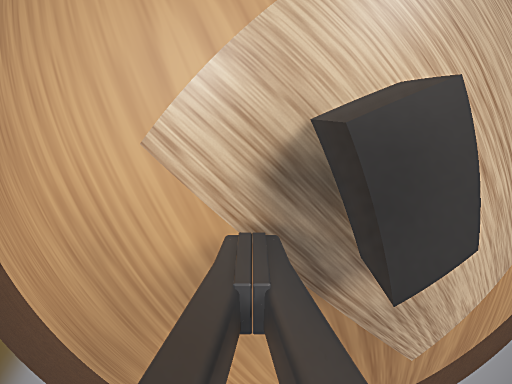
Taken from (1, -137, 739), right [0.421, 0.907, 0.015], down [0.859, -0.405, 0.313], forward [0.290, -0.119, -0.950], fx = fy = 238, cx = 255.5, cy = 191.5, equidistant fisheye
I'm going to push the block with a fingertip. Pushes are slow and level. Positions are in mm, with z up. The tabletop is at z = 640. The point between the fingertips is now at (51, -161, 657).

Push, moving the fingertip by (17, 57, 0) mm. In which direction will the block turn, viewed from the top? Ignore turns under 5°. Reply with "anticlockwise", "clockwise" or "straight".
anticlockwise

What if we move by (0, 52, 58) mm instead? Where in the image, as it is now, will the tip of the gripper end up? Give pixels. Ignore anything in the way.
(467, 297)

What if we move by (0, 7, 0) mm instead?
(266, 250)

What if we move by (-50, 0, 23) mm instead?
(169, 154)

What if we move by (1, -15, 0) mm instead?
(220, 269)

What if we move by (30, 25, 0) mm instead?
(329, 282)

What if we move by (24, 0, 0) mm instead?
(274, 294)

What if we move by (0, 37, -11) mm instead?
(329, 209)
